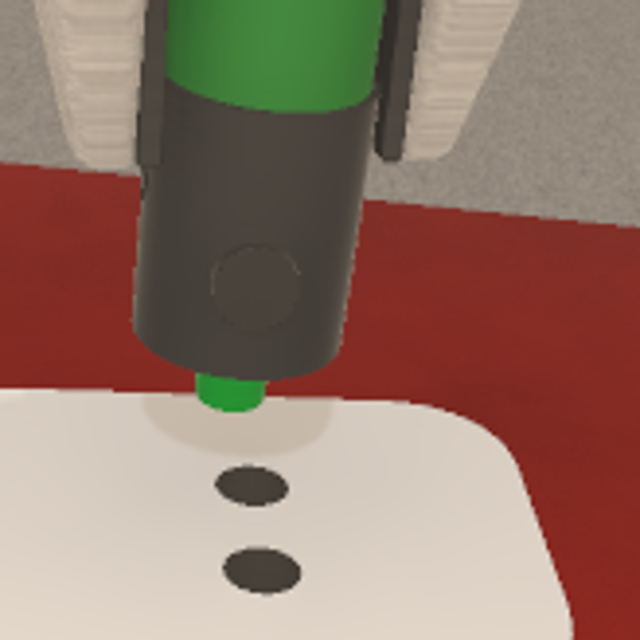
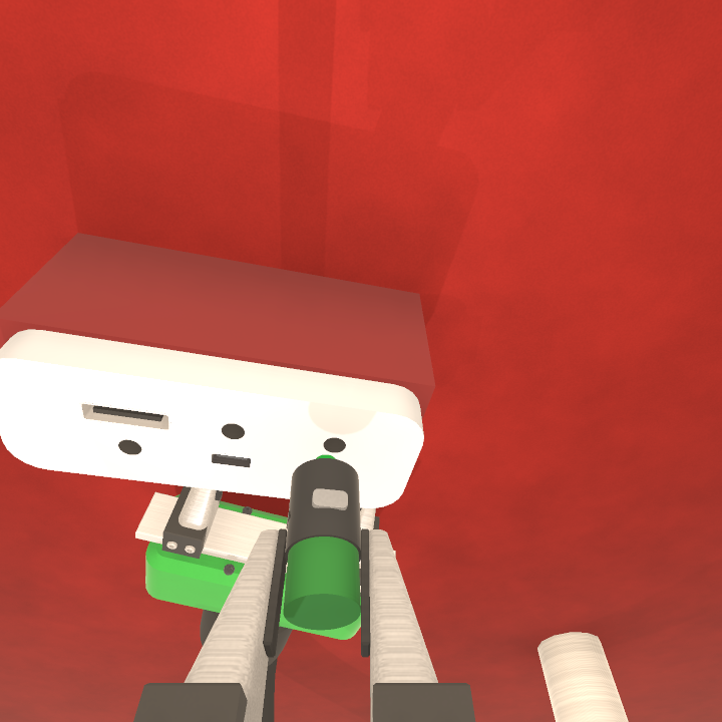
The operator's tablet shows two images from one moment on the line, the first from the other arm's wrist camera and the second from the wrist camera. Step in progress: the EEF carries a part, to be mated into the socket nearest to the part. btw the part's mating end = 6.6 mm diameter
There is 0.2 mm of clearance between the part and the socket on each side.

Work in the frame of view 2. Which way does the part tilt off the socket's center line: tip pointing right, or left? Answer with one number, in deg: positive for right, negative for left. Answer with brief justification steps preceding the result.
Tip at (325, 461)
30 mm back along its center line: (323, 556)
If it were straight, that would be at (319, 556)
The difference has a component of 4.4 px right
At about 4.05 px/mm, that's 4.4 / 4.05 = 1.1 mm
Its tail end leans asin(1.1 / 30) = 2° that way, so its tip points left
=> -2

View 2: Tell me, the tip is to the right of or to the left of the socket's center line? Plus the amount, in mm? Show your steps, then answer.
Tip at (325, 461), socket at (334, 445)
Gap along the axis ≈ 8.5 mm
Pushed straight in, it lands at (327, 439)
Its miss has a component of 7.6 px left
Scale that way ≈ 3.24 px/mm
Offset = 7.6 / 3.24 = 2.3 mm
=> 2.3 mm left

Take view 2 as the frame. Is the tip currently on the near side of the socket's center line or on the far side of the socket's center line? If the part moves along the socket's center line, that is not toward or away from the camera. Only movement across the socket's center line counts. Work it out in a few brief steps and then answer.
View 2: tip at (325, 461), socket at (334, 445)
View 1: tip at (229, 395), socket at (251, 485)
Let g be the gap along the axis, d the offset away from view 2's camera, and s the offset to the right in view 2
s ≈ -2.4 mm
In view 2 it looks 4.8 mm out along the axis: 0.75 g + 0.66 d + 0.01 s = 4.8
In view 1 it looks 8.1 mm out along the axis: 0.84 g - 0.52 d + 0.13 s = 8.1
Solving: g = 8.5 mm, d = -2.4 mm
=> near side

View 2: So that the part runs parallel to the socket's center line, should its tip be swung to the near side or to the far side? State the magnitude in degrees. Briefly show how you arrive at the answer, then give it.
If it were straight, the part would be seen about 50° from end-on
It's seen about 50° from end-on
Its tail end leans 50 - 50 = 0°
=> 0°

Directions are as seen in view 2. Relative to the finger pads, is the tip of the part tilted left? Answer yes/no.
yes

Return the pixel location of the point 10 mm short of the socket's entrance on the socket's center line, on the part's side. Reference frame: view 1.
(260, 393)

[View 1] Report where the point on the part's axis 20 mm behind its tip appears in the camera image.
(252, 189)

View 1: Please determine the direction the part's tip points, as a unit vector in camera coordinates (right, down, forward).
[-0.12, 0.81, 0.58]

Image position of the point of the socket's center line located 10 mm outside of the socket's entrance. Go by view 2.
(333, 471)

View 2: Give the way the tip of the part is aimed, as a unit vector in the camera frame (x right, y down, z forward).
[-0.04, -0.62, 0.78]

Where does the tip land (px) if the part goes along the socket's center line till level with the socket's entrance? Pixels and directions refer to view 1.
(223, 473)
